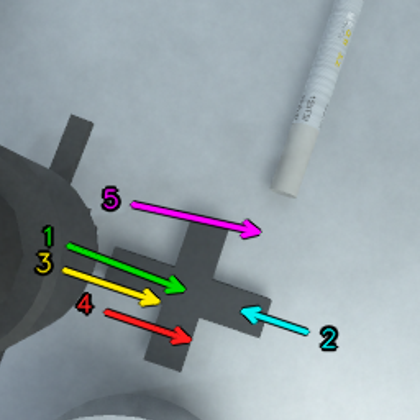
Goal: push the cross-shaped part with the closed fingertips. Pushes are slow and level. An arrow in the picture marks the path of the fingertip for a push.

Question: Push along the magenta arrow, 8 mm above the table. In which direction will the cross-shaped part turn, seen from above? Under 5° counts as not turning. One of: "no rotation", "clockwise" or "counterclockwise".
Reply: clockwise
